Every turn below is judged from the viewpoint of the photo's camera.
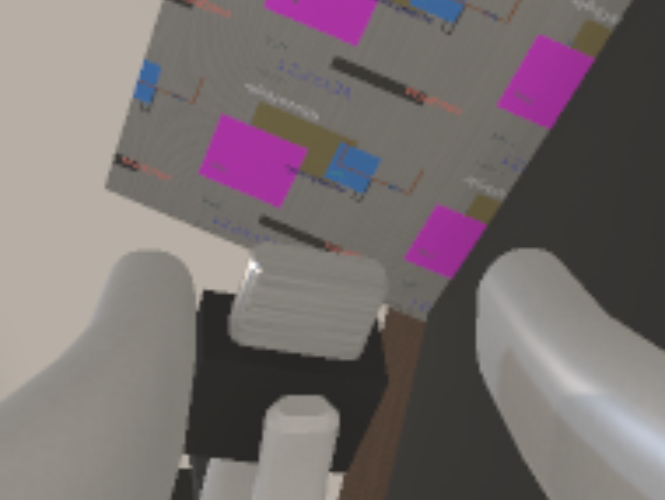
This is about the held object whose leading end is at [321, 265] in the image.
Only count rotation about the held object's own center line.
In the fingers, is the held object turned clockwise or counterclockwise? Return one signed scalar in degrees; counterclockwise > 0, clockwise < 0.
-6

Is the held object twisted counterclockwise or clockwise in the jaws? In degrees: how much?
Clockwise, 6°
